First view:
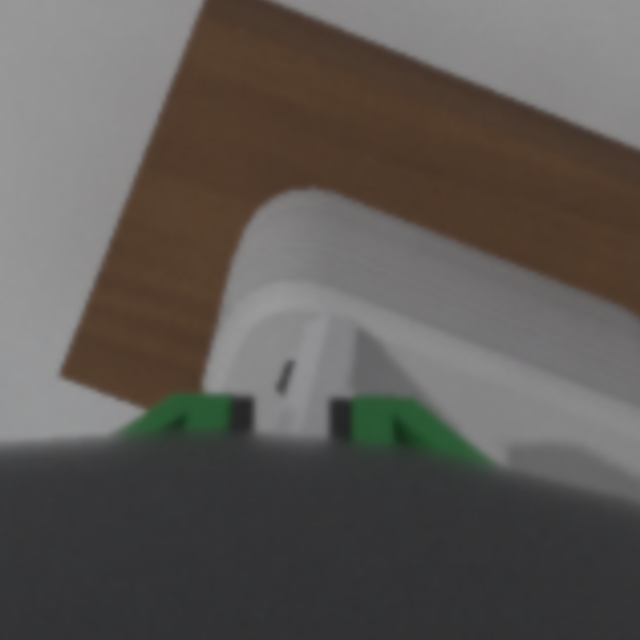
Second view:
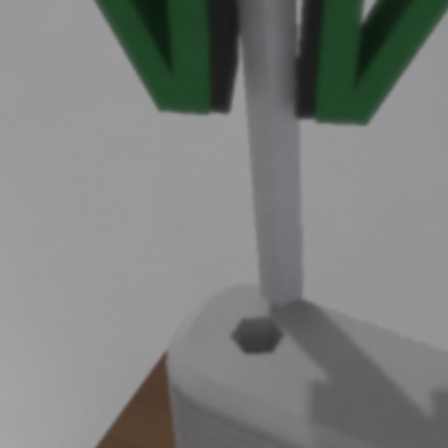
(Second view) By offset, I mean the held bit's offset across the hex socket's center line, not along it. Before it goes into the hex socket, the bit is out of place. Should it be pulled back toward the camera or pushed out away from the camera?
Pulled back
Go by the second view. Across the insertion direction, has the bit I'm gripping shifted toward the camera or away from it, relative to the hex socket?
It has shifted away from the camera.
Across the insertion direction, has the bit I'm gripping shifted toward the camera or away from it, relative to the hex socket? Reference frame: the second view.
It has shifted away from the camera.
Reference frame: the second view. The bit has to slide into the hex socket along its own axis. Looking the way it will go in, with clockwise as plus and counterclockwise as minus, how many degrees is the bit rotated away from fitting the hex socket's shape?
-22°
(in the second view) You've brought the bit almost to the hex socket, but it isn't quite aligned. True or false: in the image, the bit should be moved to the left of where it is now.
True
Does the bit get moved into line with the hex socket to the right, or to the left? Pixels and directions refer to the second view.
left
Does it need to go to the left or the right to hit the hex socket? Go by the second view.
left
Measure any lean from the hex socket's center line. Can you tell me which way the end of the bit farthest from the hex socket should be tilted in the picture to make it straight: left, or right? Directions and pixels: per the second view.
Right
